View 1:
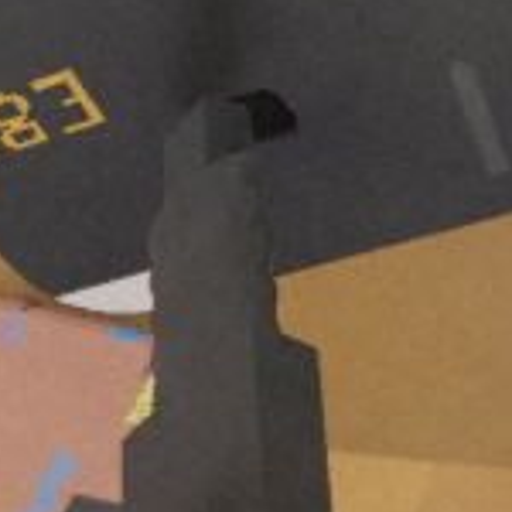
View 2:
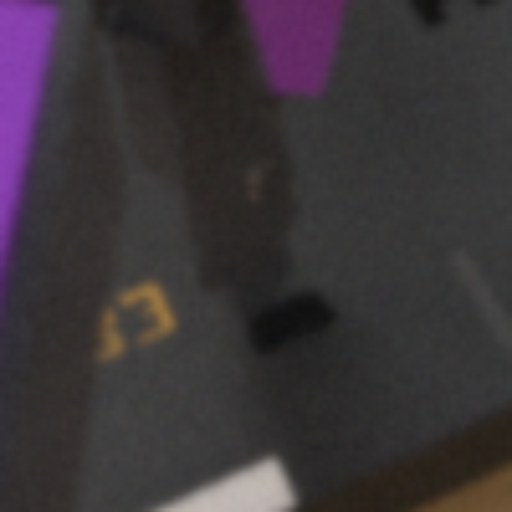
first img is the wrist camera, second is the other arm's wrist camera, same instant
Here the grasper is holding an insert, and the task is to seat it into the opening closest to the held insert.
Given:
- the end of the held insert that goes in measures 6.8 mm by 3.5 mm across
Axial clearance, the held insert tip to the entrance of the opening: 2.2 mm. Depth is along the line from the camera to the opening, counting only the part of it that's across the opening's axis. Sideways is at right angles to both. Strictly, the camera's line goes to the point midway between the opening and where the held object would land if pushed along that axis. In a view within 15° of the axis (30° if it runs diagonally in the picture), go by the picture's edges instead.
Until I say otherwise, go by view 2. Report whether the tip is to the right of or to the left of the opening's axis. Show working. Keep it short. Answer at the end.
Tip at (254, 292), opening at (288, 318)
Gap along the axis ≈ 2.2 mm
Pushed straight in, it lands at (258, 306)
Its miss has a component of 25.3 px left
Scale that way ≈ 11.94 px/mm
Offset = 25.3 / 11.94 = 2.1 mm
Answer: left
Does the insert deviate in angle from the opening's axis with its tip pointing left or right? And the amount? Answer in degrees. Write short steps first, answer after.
Tip at (254, 292)
30 mm back along its center line: (213, 56)
If it were straight, that would be at (187, 66)
The difference has a component of 27.6 px right
At about 14.09 px/mm, that's 27.6 / 14.09 = 2.0 mm
Its rear end leans asin(2.0 / 30) = 4° that way, so its tip points left
Answer: left, 4°
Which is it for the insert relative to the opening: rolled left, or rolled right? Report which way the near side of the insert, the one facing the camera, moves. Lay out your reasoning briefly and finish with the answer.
Across its tip, its midline runs from (229, 320) to (278, 265)
Matched to the opening, that would run from (217, 307) to (291, 278)
So it's rolled about 31° right
Answer: right
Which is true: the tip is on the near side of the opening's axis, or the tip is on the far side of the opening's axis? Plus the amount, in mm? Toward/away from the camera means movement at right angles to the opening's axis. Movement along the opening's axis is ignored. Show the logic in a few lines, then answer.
View 2: tip at (254, 292), opening at (288, 318)
View 1: tip at (203, 129), opening at (241, 122)
Let g be the gap along the axis, d the offset away from view 2's camera, and s the offset to the right in view 2
s ≈ -2.1 mm
In view 2 it looks 3.0 mm out along the axis: 0.56 g + 0.83 d + 0.01 s = 3.0
In view 1 it looks 0.5 mm out along the axis: 0.7 g - 0.69 d - 0.19 s = 0.5
Solving: g = 2.2 mm, d = 2.1 mm
Answer: far side, 2.1 mm
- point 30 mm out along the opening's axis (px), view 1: (233, 485)
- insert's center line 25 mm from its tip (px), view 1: (216, 425)
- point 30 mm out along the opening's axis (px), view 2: (227, 99)
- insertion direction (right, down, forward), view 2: [-0.01, 0.63, 0.78]
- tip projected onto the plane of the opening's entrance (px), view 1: (204, 106)
